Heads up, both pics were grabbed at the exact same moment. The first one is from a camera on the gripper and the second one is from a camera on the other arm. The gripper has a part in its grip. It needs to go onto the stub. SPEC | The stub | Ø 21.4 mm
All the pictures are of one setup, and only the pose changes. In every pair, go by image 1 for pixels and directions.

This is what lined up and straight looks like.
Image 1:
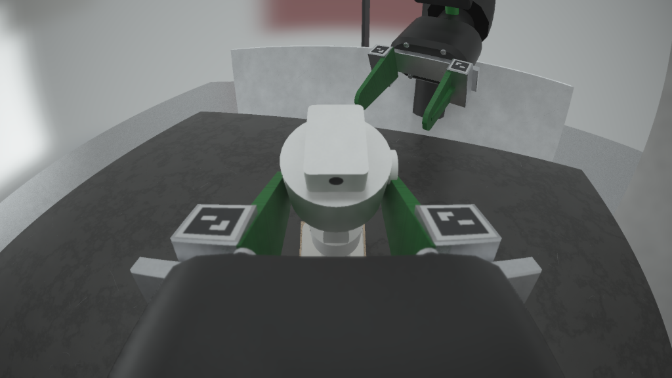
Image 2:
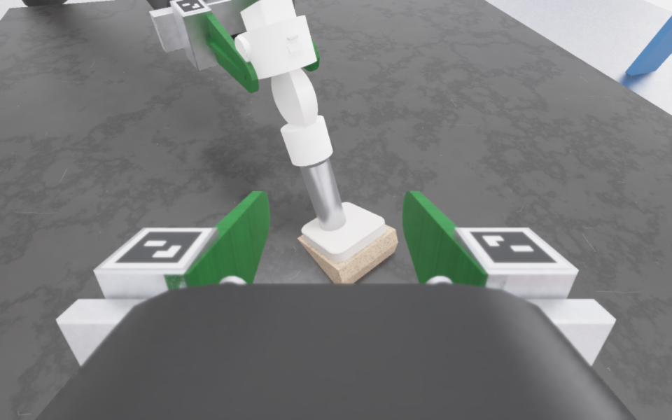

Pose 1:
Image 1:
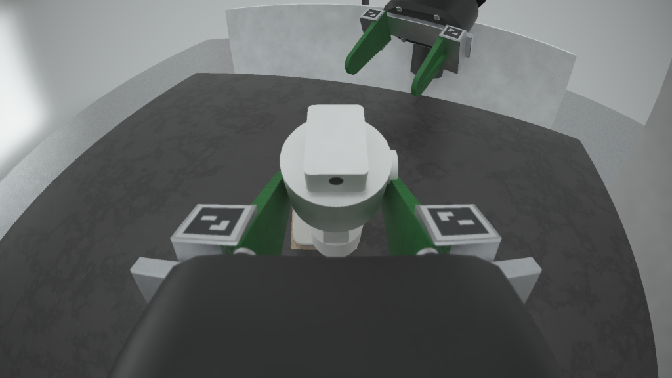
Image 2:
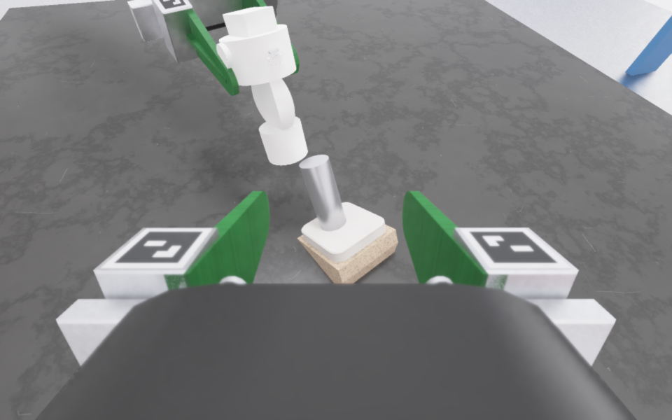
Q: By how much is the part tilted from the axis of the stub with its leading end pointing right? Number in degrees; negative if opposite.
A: 0
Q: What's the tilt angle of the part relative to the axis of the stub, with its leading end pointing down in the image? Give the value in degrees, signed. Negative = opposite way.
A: 9

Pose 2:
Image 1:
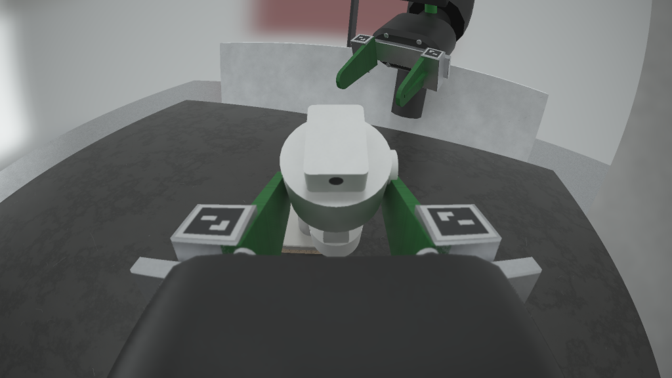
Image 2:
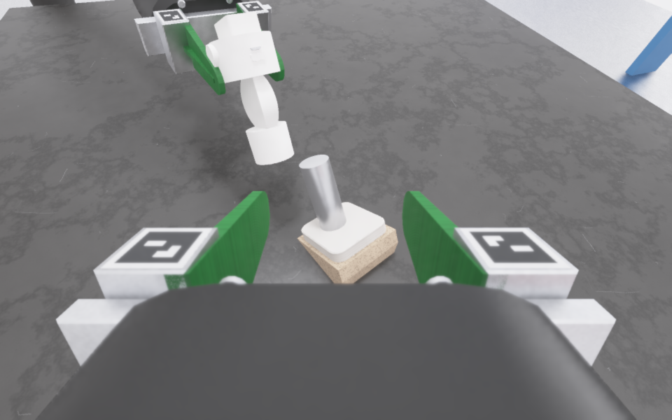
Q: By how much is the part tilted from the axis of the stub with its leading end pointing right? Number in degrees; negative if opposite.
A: 5
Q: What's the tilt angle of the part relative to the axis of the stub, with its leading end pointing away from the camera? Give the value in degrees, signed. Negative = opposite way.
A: 2
